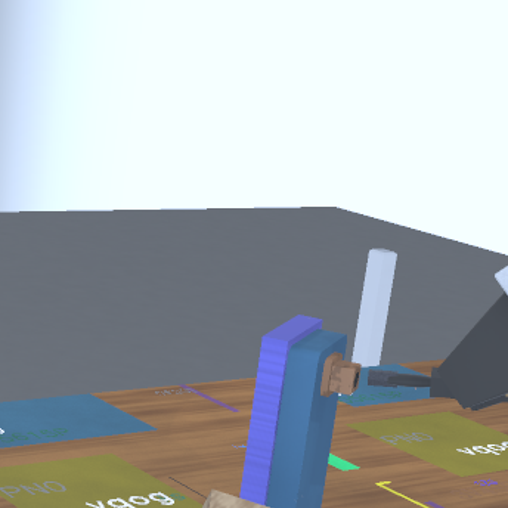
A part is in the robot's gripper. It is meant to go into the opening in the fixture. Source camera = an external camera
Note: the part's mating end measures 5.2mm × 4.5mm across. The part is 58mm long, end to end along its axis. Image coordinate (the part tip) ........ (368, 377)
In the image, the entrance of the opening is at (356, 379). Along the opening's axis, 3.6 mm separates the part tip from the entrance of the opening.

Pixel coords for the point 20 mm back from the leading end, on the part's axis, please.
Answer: (434, 382)

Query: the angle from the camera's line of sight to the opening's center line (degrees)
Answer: 78°

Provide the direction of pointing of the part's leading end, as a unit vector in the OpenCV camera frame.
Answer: [-0.96, -0.07, 0.28]

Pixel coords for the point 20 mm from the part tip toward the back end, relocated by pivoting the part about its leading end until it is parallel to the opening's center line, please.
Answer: (432, 391)

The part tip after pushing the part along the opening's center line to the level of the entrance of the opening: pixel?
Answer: (357, 374)

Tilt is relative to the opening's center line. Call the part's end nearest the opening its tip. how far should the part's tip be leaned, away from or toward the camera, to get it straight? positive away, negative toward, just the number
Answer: +9°

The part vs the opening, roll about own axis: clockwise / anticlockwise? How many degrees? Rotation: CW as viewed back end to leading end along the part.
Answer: Hard to tell from this view: probably between 14° clockwise and 28° anticlockwise. I'd look again from closer, or from another side.

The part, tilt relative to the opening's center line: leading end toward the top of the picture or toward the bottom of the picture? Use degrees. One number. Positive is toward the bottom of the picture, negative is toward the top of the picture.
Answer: 8
